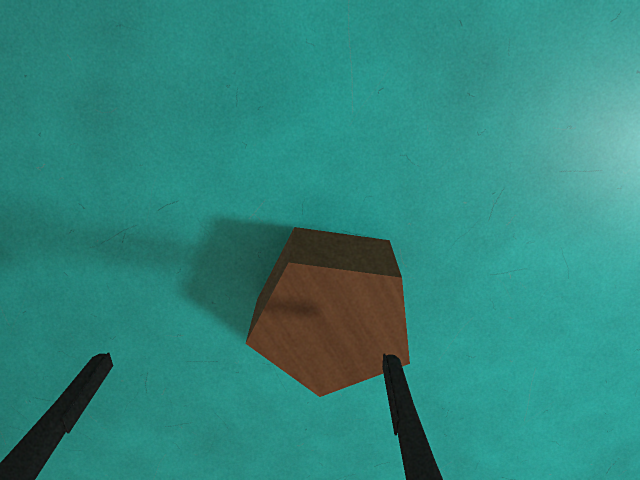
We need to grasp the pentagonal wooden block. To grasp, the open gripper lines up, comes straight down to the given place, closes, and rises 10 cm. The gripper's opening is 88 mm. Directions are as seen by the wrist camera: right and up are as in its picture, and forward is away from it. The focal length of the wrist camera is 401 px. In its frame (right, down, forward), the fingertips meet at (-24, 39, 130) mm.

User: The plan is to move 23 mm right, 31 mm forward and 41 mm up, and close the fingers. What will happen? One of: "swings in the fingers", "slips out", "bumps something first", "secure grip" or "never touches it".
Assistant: slips out
